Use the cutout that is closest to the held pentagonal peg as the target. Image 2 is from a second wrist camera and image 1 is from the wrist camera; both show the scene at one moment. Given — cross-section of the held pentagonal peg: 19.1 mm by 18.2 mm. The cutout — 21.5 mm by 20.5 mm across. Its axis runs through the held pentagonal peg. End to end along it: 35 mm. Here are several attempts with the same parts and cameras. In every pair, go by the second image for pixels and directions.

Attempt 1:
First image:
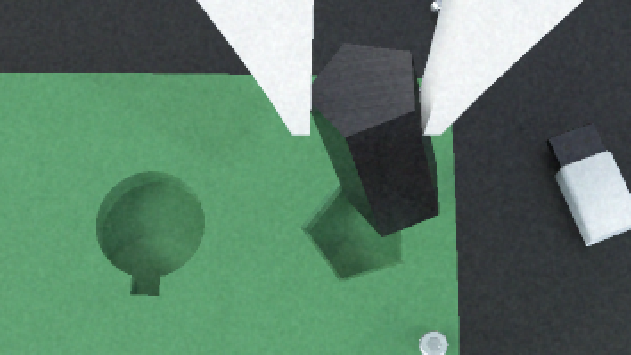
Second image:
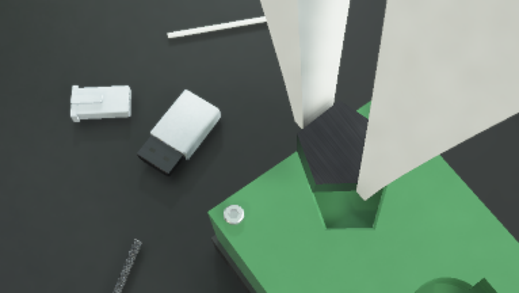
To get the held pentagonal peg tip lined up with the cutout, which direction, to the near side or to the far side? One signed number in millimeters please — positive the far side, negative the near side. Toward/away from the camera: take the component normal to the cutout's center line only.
-3
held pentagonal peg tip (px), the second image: (332, 161)

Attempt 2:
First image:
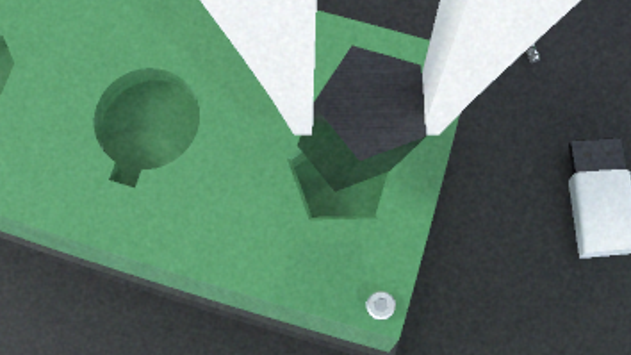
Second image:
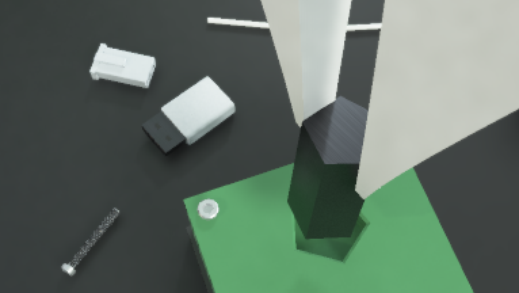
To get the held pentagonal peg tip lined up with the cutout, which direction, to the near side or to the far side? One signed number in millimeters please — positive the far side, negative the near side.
+1
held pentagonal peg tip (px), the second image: (324, 210)

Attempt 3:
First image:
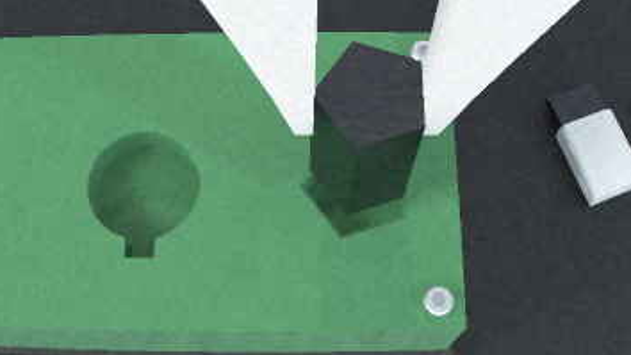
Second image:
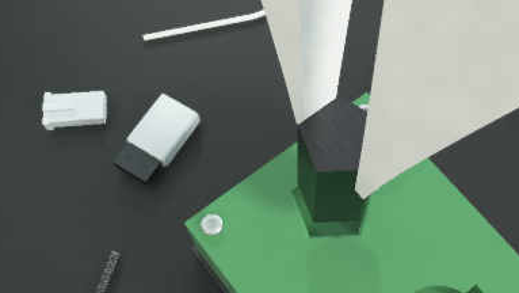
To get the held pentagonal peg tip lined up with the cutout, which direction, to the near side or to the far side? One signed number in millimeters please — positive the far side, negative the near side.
0
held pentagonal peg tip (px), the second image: (333, 192)

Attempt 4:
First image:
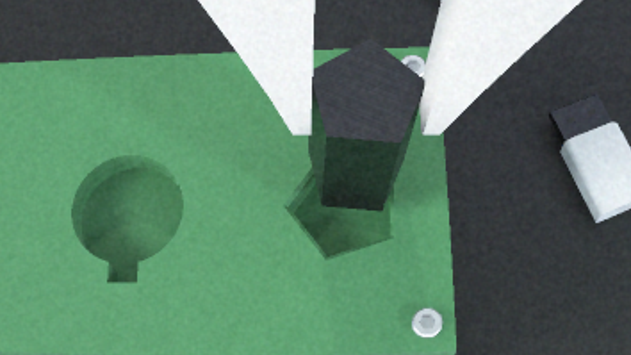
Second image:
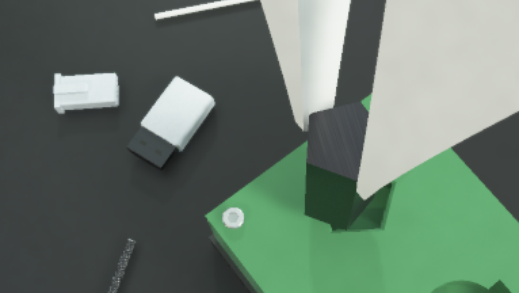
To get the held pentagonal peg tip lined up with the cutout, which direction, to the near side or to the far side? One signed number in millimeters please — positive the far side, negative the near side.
+3
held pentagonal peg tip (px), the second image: (336, 195)

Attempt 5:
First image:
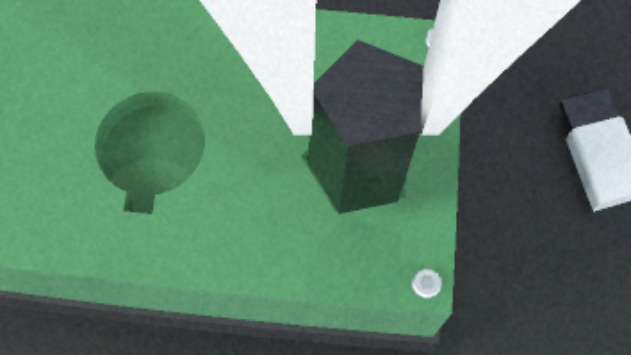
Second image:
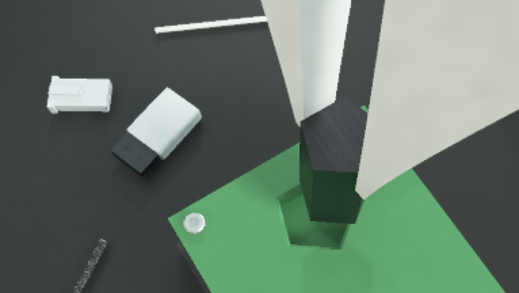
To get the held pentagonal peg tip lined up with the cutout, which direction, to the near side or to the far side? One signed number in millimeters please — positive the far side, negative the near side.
-3
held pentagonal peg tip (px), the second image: (334, 193)

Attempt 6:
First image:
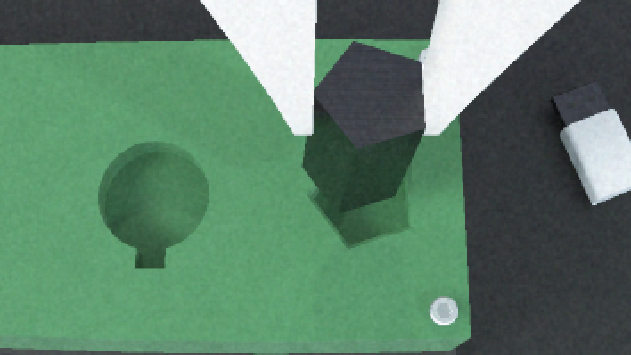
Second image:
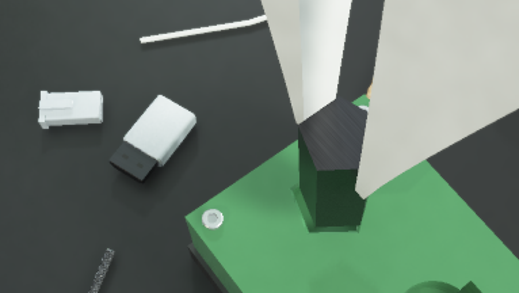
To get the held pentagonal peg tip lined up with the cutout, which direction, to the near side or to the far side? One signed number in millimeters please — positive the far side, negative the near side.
+4
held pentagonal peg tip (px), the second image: (336, 197)
